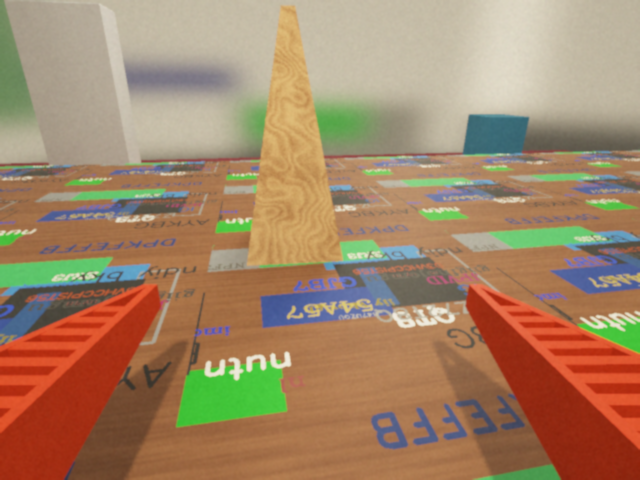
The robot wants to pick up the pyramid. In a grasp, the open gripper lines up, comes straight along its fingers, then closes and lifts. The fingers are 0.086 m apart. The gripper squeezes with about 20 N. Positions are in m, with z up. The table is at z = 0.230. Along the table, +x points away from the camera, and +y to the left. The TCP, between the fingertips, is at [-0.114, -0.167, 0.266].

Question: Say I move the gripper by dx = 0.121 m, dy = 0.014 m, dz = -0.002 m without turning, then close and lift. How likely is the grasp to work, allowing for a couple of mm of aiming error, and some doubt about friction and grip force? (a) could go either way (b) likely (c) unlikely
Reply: b
